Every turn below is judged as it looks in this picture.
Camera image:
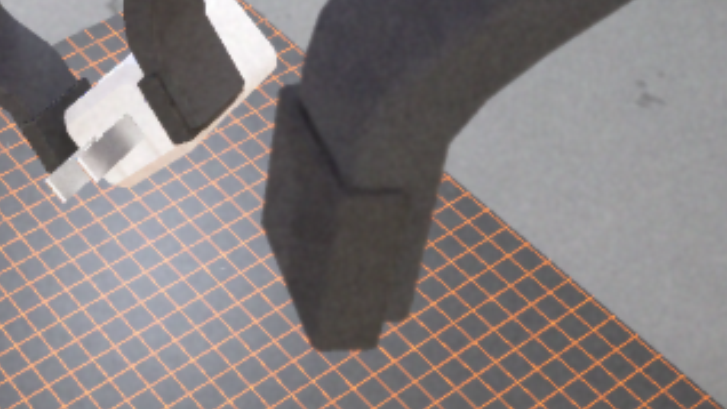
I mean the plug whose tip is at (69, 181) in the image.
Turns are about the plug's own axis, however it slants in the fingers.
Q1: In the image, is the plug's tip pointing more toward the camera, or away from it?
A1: Toward
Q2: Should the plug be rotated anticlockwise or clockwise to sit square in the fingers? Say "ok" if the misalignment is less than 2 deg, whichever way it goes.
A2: Clockwise
